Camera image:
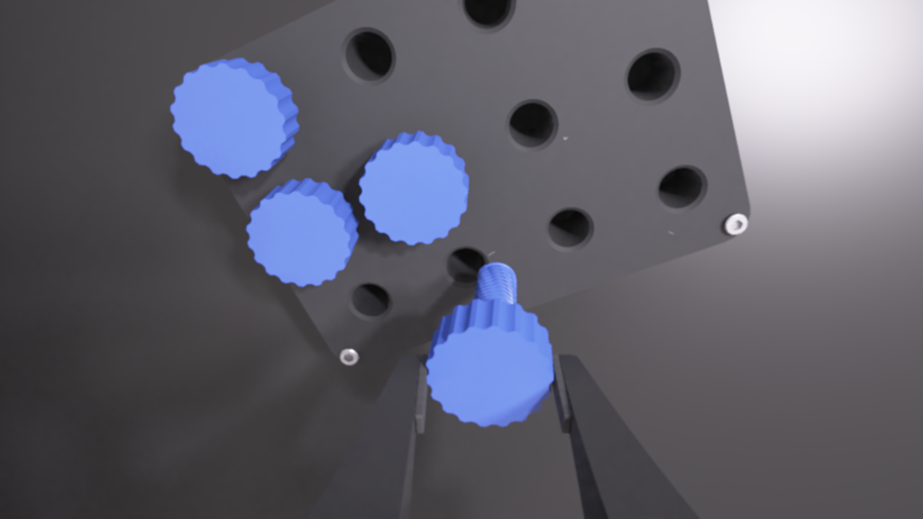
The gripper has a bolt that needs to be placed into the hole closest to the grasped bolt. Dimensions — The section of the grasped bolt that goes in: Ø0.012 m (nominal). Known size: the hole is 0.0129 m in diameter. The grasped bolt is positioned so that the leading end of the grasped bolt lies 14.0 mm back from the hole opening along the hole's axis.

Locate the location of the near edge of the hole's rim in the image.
(465, 249)

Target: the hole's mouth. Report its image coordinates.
(465, 267)

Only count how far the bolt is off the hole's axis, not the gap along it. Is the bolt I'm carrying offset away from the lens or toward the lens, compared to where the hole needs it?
It's offset toward the lens.

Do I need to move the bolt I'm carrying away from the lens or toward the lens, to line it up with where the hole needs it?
I need to move it away from the lens.

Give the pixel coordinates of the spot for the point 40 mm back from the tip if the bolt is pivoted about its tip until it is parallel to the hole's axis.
(501, 360)

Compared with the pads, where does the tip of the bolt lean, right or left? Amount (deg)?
right, 5.5°

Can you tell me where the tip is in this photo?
(496, 279)

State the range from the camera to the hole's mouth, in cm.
17.8 cm

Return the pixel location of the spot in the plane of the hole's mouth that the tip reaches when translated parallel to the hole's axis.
(495, 258)

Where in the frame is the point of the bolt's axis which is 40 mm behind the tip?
(489, 363)

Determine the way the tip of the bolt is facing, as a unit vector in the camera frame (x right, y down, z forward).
[0.10, -0.46, 0.88]

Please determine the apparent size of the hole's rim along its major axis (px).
40 px

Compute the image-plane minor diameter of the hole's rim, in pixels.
35 px
